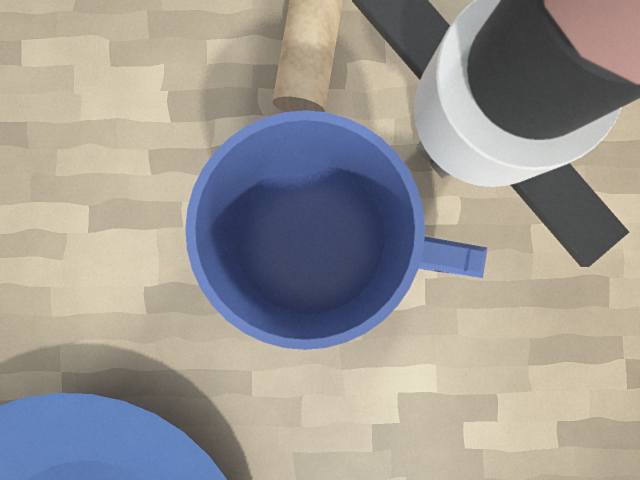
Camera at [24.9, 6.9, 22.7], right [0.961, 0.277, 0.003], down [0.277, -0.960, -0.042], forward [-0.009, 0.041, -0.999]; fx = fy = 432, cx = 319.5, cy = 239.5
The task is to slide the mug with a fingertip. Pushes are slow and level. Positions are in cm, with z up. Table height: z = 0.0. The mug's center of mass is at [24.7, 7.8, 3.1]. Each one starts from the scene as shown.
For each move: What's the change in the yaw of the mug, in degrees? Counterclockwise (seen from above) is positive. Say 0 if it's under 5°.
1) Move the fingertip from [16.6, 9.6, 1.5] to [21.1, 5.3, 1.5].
36
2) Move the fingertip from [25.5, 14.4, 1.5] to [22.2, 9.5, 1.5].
18
